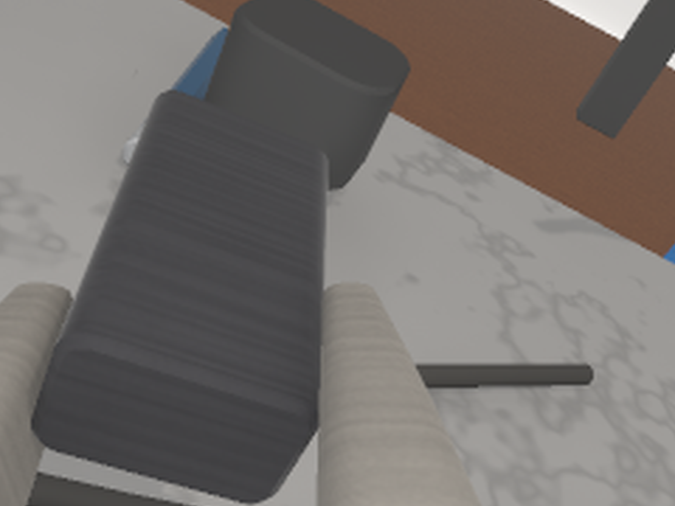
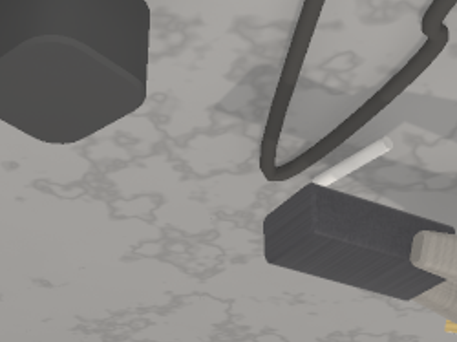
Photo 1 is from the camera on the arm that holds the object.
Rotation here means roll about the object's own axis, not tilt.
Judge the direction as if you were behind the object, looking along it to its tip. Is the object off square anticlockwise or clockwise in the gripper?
clockwise
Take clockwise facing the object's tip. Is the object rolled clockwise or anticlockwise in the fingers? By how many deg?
anticlockwise, 24°
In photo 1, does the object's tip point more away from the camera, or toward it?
away
